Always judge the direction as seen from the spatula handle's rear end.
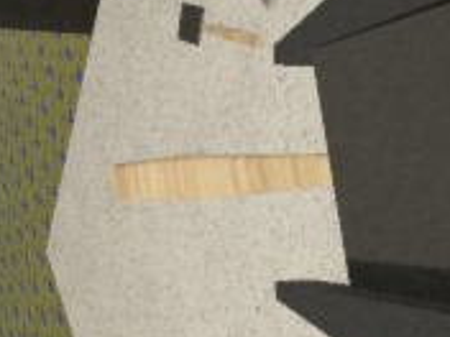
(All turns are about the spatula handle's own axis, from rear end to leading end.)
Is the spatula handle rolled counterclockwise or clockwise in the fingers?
counterclockwise
